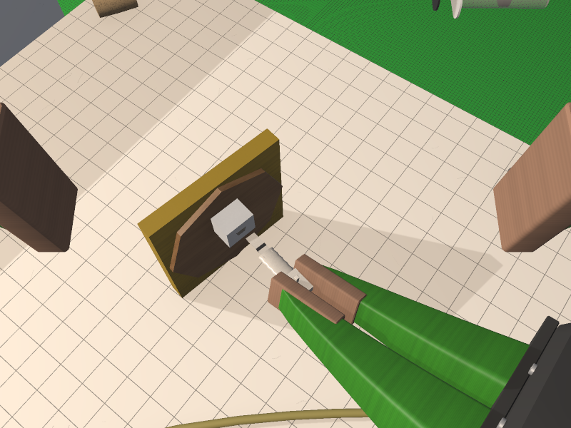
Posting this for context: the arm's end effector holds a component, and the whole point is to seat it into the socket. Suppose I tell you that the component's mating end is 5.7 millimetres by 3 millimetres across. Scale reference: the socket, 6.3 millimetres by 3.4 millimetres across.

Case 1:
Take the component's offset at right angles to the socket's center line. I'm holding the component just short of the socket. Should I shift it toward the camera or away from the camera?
I should shift it away from the camera.
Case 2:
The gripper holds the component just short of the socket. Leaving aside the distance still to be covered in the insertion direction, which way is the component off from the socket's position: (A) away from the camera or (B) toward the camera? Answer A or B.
B
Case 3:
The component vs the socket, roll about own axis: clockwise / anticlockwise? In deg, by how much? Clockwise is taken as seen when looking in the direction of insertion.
Unclear from this view: probably between 30° clockwise and 13° anticlockwise. I'd look again from closer, or from another side.
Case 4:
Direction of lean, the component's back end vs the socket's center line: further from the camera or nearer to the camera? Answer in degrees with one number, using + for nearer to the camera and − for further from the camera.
0
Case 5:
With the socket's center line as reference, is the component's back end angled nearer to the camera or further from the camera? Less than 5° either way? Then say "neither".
neither
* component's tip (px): (249, 236)
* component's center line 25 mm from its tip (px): (282, 270)
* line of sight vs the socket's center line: 67°
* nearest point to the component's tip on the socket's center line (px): (250, 240)
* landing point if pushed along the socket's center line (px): (240, 227)
